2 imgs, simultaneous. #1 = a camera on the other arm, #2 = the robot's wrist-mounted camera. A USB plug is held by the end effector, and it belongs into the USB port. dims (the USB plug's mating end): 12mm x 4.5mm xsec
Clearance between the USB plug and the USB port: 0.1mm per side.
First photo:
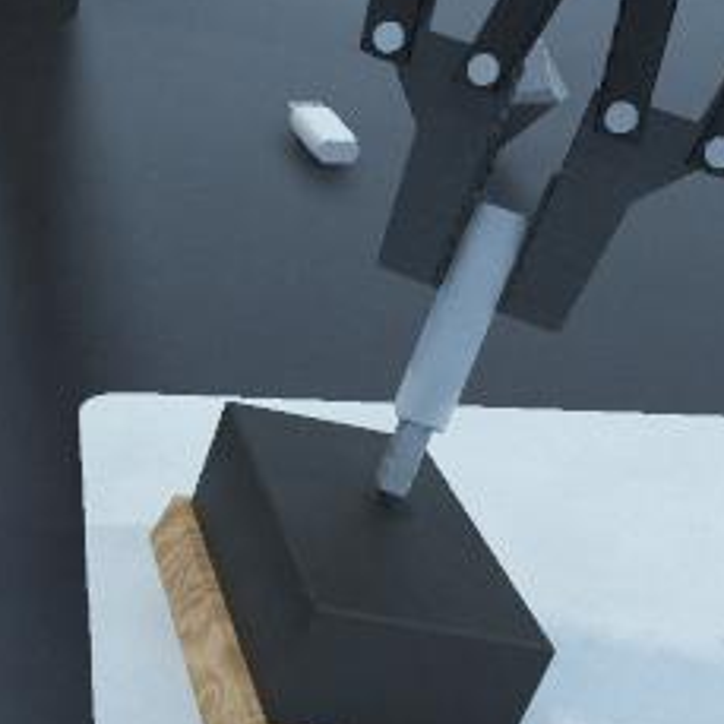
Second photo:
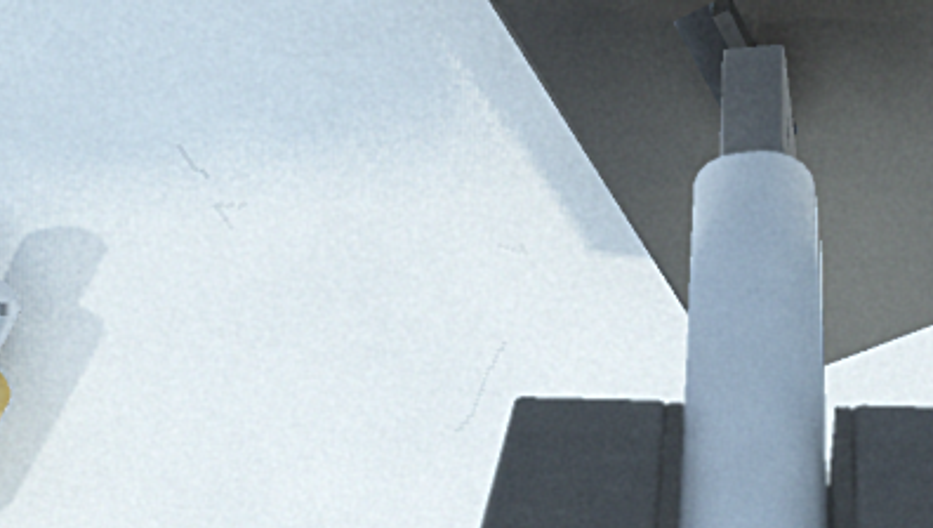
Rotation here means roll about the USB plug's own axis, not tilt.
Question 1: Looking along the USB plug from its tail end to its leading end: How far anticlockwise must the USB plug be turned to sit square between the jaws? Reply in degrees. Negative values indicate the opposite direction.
-7

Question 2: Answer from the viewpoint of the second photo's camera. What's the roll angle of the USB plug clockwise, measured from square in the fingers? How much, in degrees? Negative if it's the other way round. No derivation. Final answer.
-7

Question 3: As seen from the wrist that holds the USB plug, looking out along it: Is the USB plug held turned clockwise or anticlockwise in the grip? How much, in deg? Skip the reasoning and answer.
anticlockwise, 7°

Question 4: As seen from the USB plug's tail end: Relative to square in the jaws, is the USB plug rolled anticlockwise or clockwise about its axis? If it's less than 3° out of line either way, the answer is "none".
anticlockwise
